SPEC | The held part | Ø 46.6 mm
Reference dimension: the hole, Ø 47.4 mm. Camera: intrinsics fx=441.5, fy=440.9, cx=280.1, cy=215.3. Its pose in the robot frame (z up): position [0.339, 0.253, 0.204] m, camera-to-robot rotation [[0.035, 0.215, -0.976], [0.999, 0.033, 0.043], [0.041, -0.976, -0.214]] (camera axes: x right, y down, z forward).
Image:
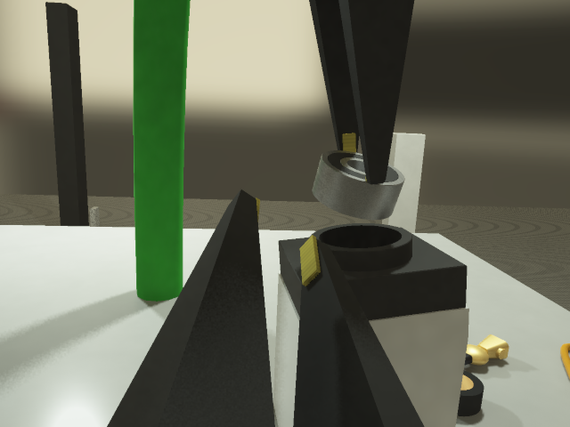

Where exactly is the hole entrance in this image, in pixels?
[359, 235]

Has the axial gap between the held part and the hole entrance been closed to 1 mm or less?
no

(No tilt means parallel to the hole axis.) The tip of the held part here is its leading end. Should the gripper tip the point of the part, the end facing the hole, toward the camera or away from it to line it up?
Toward the camera

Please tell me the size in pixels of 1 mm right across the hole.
1.7

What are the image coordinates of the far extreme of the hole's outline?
[359, 225]

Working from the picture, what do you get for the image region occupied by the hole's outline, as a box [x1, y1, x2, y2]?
[319, 225, 401, 248]

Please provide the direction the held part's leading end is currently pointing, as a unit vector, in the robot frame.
[-0.25, -0.16, -0.95]

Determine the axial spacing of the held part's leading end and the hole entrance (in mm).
22.6

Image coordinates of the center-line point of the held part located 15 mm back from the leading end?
[360, 175]

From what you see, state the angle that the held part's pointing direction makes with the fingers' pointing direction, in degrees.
21.0

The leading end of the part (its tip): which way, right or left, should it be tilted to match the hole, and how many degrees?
Right, 17.9°

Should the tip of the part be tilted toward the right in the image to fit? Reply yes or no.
yes

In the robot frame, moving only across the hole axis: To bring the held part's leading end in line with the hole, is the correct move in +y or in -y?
+y

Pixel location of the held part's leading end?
[352, 199]

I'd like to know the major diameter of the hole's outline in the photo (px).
83

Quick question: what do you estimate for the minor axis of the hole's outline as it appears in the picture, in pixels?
23

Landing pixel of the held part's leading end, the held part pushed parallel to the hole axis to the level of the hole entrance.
[353, 237]

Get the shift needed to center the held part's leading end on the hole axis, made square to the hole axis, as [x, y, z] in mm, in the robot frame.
[-3.3, 4.3, 0.5]

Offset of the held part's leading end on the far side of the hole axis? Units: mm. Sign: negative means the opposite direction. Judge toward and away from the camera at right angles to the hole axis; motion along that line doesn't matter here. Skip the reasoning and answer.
-4.1

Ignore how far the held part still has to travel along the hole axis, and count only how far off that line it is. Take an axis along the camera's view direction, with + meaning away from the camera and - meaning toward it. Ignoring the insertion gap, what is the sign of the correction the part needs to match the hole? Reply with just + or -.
+

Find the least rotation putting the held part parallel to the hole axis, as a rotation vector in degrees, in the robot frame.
[16, -14, -2]
